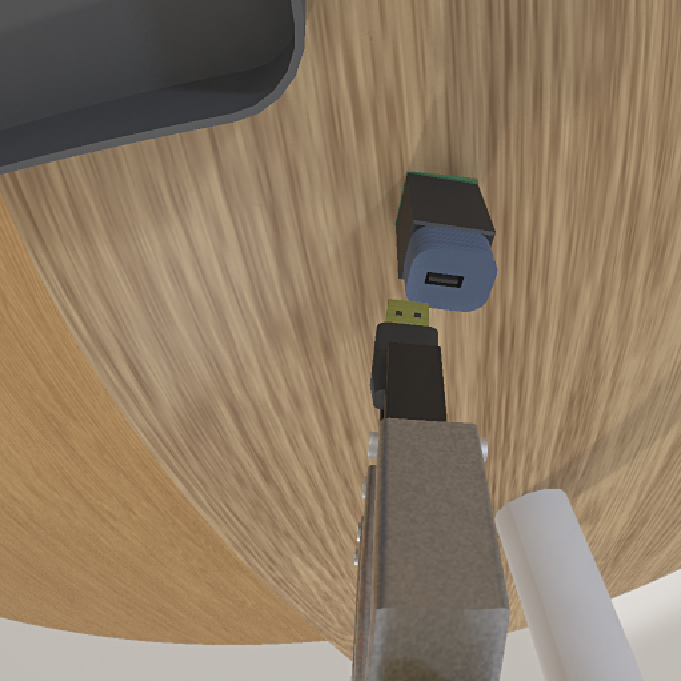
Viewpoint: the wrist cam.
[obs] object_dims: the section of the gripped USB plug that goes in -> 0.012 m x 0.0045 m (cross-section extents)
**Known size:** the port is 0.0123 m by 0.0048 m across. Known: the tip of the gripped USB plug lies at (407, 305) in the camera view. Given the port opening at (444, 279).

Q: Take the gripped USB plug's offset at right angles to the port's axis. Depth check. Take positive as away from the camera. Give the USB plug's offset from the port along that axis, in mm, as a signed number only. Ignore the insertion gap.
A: -3.6
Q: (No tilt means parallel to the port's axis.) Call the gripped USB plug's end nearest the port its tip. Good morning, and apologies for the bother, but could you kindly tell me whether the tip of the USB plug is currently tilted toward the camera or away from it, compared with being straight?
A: Toward
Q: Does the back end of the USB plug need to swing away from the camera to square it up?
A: No
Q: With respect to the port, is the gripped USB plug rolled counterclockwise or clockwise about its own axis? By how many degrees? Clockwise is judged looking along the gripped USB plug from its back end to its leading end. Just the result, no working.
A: Counterclockwise, 4.5 degrees
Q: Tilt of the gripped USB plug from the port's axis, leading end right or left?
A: Right
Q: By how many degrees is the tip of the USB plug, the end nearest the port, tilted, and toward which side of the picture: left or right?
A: 5.1° to the right
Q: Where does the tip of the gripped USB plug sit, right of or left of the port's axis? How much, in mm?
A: Left, 12.1 mm
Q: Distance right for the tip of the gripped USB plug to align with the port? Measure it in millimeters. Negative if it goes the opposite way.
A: 12.1
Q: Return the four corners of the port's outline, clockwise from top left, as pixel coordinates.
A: (427, 271), (464, 276), (460, 288), (424, 283)
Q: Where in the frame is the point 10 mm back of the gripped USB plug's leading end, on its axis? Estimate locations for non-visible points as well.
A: (406, 330)
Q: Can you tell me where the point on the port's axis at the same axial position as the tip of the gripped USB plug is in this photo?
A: (449, 309)
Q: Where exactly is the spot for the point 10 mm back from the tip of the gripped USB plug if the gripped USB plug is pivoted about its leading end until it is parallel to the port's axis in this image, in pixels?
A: (409, 328)
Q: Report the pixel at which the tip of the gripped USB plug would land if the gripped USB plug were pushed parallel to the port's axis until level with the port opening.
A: (405, 275)
